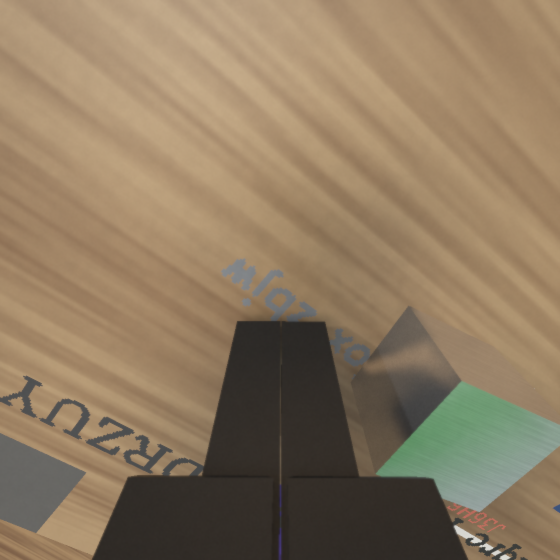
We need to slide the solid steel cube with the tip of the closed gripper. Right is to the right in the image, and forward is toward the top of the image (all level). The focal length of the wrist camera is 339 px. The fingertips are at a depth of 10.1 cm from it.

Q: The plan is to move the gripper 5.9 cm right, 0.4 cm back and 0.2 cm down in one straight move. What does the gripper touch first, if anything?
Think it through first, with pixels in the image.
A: Path of the gripper's tip: (280, 349) to (473, 355)
Height above the table: 0.5 cm to 0.3 cm
After 1.2 cm, a finger hits the solid steel cube at (393, 456).
Answer: The solid steel cube

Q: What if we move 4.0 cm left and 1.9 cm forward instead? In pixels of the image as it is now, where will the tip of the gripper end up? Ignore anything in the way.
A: (134, 290)
